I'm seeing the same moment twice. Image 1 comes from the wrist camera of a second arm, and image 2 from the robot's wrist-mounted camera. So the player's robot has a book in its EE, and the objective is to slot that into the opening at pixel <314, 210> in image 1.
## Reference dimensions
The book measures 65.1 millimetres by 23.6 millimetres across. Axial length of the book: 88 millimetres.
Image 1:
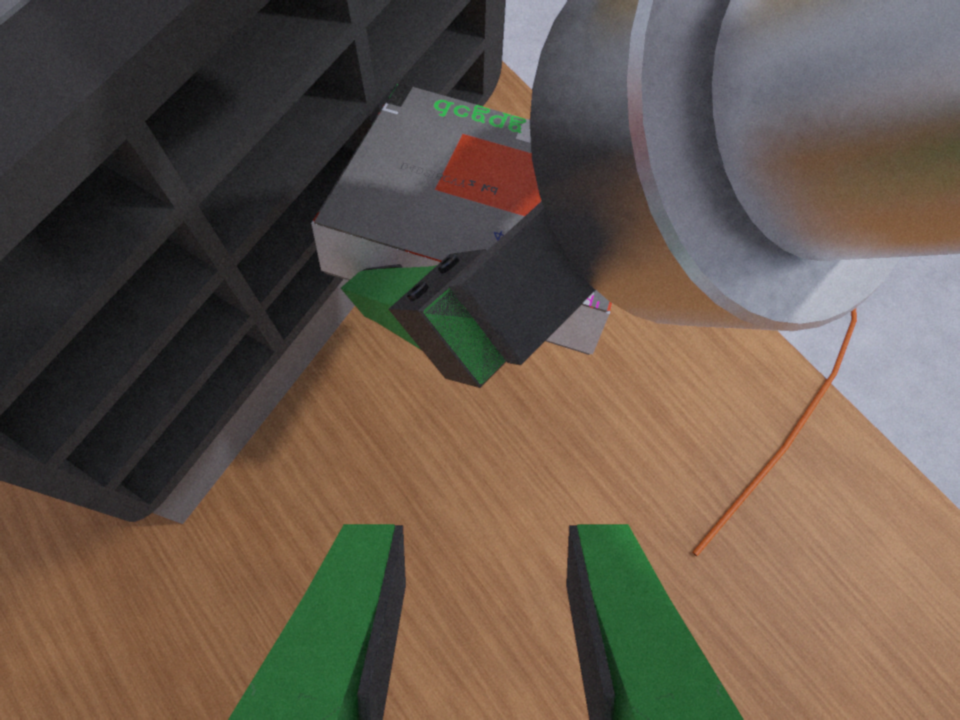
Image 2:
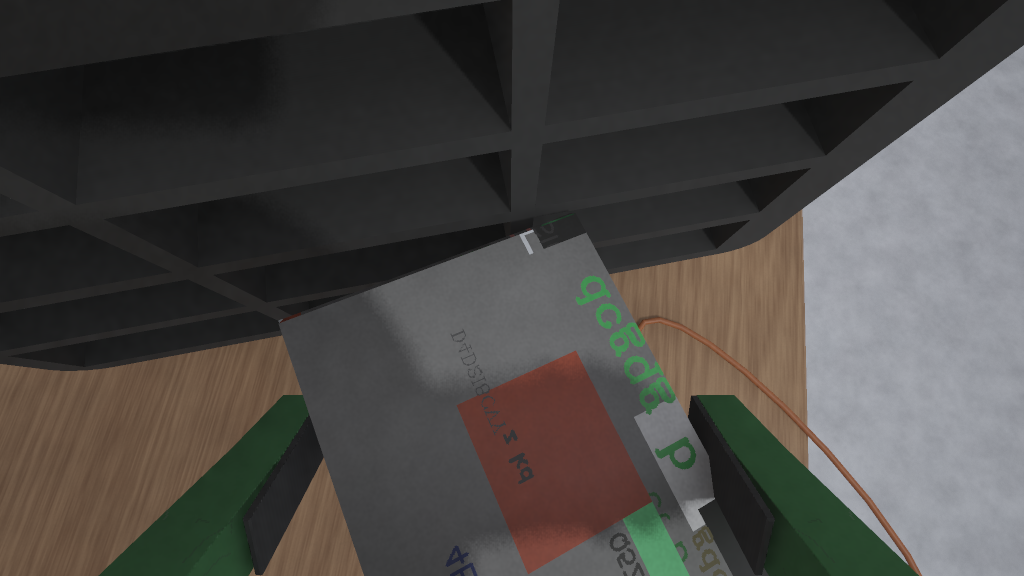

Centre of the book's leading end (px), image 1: [360, 174]
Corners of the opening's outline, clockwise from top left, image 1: [369, 115], [378, 164], [260, 304], [236, 265]
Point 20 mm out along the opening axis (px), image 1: [363, 238]
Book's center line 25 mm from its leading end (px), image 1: [433, 196]
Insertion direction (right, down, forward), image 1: [-0.85, -0.51, 0.17]
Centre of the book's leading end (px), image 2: [437, 279]
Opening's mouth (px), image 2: [378, 265]
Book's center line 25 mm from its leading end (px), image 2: [482, 380]
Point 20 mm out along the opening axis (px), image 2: [388, 343]
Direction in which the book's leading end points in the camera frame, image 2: [-0.42, -0.87, 0.26]
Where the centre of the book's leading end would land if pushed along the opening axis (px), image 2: [431, 241]
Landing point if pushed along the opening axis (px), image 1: [336, 161]
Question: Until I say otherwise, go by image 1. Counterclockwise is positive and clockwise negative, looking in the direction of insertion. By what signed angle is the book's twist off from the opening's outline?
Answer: -10°
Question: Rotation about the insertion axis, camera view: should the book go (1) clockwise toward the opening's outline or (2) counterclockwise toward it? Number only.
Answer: 2
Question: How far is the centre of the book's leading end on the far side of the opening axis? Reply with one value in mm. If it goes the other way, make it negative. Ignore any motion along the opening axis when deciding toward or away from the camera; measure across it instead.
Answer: -2
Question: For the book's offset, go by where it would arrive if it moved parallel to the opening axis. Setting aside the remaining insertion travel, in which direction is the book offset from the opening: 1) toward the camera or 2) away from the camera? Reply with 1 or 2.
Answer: 1
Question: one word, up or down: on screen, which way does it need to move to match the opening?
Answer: down
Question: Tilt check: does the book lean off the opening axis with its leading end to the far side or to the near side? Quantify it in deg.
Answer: 6° to the near side
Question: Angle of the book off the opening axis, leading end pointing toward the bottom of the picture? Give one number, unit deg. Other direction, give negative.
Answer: 13
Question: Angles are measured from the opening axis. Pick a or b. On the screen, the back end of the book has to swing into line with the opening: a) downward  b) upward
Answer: a
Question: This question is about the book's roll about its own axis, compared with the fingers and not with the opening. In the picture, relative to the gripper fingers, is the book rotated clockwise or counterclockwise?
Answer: It's rotated clockwise.
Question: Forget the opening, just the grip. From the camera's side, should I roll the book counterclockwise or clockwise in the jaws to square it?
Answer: counterclockwise
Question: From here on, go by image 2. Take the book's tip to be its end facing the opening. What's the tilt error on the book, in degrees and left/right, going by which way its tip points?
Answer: 14° left
